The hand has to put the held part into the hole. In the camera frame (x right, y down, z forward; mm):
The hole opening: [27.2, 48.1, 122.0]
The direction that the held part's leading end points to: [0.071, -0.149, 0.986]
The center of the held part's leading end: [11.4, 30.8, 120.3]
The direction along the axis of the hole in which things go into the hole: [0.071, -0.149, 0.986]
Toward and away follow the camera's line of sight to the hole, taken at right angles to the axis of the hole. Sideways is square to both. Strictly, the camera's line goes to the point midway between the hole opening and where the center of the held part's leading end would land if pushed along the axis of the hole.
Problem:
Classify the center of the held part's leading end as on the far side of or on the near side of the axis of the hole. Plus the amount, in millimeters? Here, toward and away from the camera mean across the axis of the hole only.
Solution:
20 mm to the near side
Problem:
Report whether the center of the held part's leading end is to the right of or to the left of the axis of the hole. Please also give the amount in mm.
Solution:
12 mm left
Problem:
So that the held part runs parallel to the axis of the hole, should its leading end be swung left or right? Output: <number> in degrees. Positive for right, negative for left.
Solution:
0
